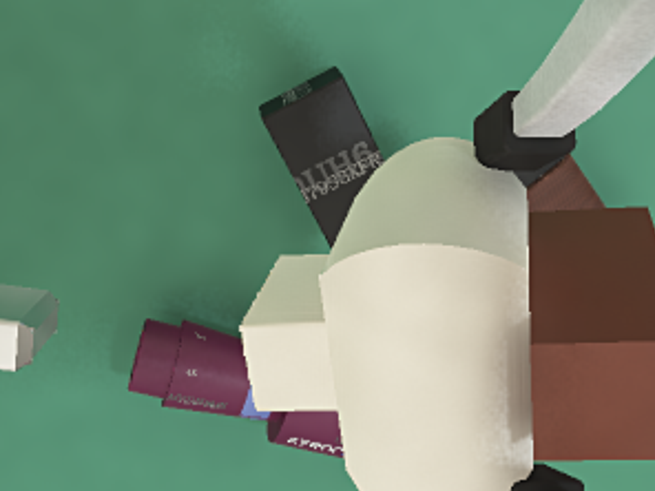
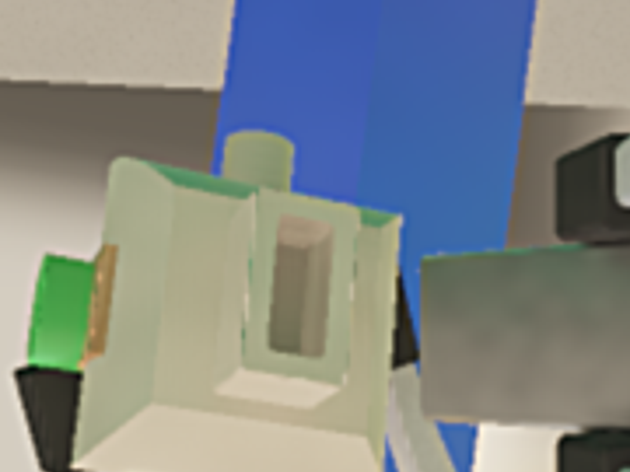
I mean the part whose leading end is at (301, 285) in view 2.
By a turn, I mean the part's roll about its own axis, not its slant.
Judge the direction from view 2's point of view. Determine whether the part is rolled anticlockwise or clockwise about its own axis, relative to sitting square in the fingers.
Clockwise
